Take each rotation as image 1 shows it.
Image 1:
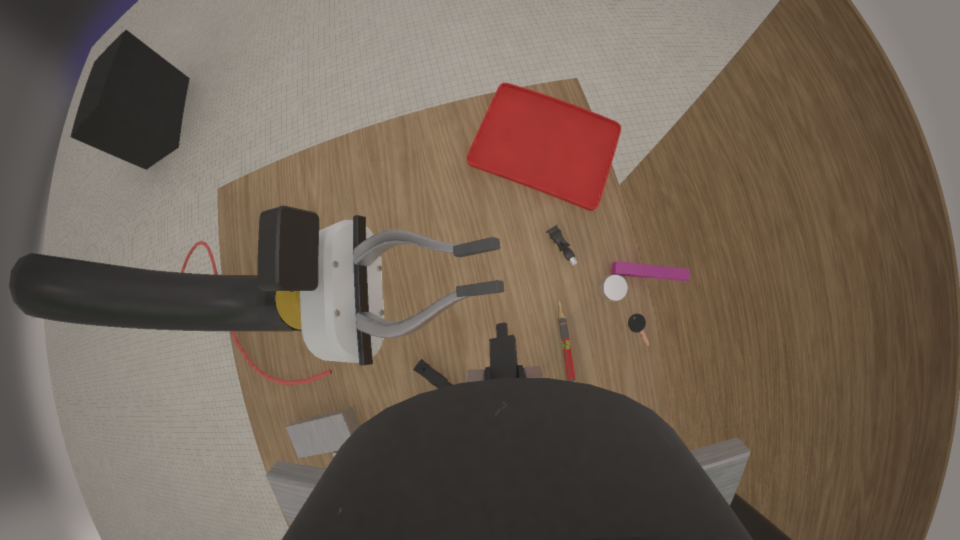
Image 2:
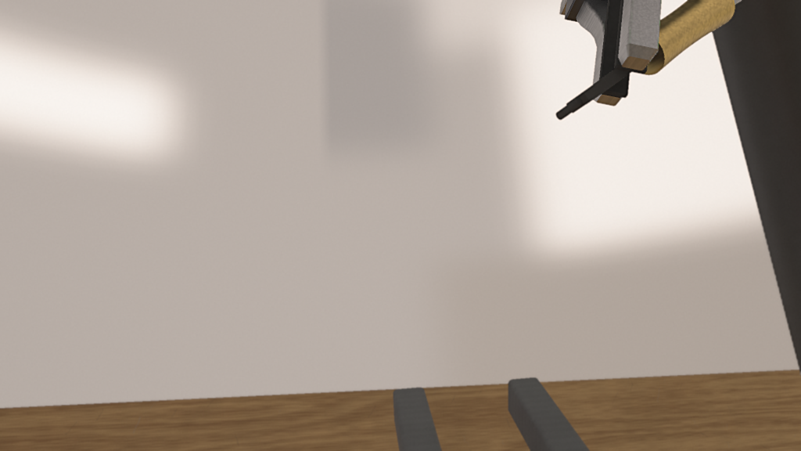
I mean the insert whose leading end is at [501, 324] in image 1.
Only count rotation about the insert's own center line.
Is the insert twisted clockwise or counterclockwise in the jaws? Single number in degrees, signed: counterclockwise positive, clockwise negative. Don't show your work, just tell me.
14
